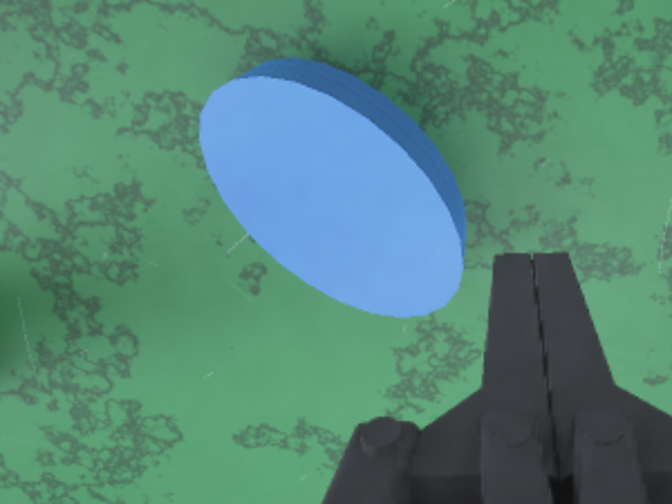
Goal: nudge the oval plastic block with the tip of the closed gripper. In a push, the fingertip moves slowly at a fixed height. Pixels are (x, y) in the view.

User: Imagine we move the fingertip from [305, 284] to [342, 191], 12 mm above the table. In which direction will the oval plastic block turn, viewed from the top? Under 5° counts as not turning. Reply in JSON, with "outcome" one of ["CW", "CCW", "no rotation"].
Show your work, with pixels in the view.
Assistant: In the view, it goes mostly up.
The center of mass is at [346, 187]. Projected to the push's height, it's at [350, 180].
The push's line passes through the center of mass.
Pushing up, through the center of mass, slides it with almost no turn.
Answer: {"outcome": "no rotation"}
